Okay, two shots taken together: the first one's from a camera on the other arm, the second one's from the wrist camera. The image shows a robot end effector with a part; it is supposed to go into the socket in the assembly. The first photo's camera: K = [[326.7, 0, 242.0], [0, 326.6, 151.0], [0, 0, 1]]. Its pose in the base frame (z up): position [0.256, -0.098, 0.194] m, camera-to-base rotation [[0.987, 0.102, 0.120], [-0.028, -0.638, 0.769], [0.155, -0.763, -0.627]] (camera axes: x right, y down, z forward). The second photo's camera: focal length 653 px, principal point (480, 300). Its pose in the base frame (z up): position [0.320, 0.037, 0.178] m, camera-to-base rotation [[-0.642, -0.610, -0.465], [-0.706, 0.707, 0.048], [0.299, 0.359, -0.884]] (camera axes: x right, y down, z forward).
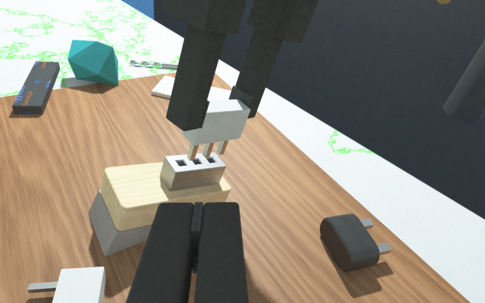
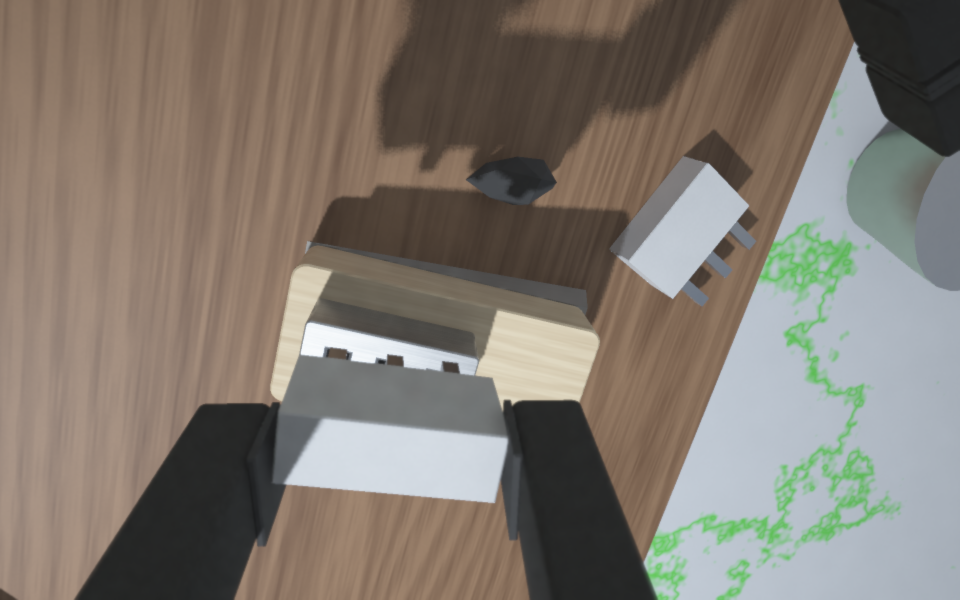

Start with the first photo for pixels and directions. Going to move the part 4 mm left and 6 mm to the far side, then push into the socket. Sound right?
No. Turn the part 5° clockwise, as seen from its rear end. Then make that move, and push it straight in.
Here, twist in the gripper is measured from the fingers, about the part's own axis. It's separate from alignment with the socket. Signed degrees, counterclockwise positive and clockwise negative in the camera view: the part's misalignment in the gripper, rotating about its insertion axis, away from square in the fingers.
-9°
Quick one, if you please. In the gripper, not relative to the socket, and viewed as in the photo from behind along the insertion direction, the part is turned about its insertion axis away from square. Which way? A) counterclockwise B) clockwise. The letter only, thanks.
B
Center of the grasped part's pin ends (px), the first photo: (205, 155)
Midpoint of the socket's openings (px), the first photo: (196, 161)
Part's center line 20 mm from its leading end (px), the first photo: (214, 130)
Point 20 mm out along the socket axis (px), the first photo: (205, 137)
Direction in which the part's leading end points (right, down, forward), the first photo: [-0.31, 0.80, 0.51]
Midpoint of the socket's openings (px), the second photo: (386, 372)
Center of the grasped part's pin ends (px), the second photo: (394, 362)
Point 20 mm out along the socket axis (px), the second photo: (381, 413)
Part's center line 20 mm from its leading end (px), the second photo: (393, 406)
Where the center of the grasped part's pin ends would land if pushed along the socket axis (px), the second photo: (396, 344)
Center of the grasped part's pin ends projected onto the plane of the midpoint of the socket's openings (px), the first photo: (201, 168)
